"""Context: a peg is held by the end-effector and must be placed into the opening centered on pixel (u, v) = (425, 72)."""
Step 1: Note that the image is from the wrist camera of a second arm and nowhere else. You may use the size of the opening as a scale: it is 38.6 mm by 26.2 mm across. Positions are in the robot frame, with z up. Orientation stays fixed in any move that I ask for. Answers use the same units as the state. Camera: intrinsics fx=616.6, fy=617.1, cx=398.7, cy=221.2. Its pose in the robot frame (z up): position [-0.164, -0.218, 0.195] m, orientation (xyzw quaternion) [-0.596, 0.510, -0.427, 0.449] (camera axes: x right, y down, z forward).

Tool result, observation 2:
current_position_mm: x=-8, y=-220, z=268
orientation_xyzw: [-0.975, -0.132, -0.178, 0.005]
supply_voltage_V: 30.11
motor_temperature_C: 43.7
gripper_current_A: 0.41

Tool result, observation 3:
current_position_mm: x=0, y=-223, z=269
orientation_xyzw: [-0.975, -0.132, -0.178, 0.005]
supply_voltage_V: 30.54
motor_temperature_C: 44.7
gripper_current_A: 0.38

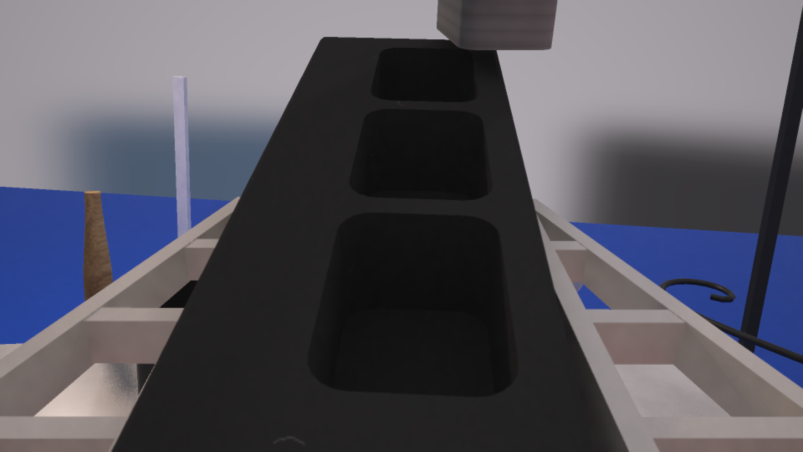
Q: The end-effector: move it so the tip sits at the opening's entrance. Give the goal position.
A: x=-13, y=-207, z=259
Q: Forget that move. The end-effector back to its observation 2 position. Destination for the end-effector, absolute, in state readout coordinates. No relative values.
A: x=-8, y=-220, z=268
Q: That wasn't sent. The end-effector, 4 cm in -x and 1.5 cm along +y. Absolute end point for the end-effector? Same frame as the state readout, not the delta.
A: x=-40, y=-208, z=269
